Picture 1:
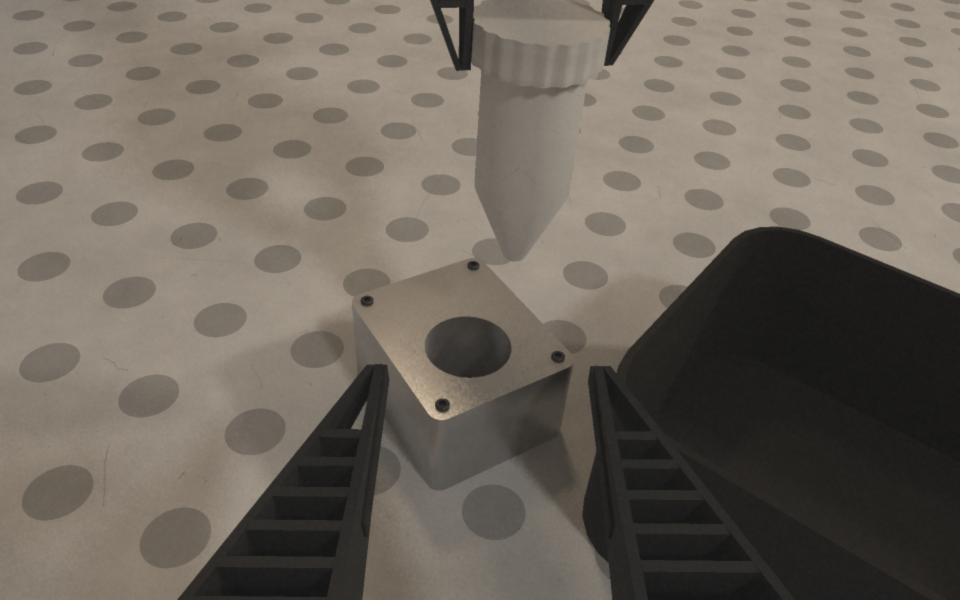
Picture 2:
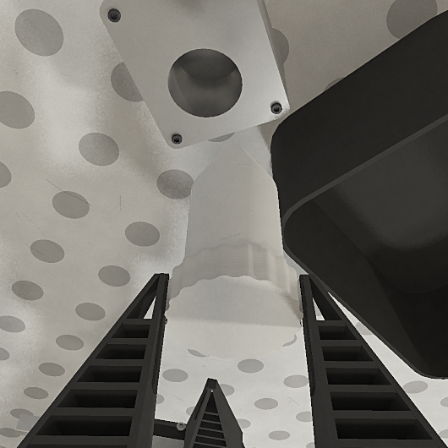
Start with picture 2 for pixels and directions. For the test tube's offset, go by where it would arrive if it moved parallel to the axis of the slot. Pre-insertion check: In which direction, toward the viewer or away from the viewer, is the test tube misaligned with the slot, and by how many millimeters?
Away from the viewer, 3 mm
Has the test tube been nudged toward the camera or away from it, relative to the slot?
Away from it
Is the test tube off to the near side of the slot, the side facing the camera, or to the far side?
far
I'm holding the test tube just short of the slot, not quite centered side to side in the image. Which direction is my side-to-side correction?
Leftward.
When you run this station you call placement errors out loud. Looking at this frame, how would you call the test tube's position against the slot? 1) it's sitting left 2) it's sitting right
2
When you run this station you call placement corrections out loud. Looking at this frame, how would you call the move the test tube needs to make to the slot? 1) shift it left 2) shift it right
1
